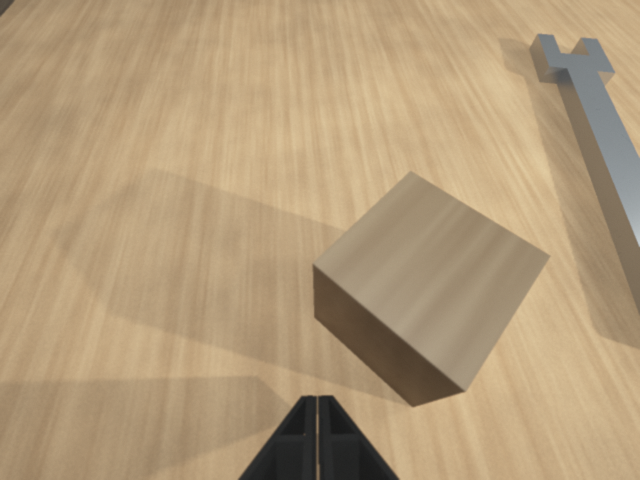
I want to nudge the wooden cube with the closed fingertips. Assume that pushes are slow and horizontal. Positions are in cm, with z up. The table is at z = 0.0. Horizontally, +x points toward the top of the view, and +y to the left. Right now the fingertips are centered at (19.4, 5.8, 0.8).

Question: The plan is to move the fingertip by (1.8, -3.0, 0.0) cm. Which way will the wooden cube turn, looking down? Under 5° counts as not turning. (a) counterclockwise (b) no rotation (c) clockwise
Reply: a

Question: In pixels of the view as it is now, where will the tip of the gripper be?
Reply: (407, 349)

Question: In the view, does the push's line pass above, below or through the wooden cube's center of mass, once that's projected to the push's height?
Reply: Below it

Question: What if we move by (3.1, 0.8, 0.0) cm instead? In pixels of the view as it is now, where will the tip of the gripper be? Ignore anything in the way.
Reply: (295, 311)

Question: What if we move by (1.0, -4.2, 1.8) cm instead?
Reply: (471, 365)
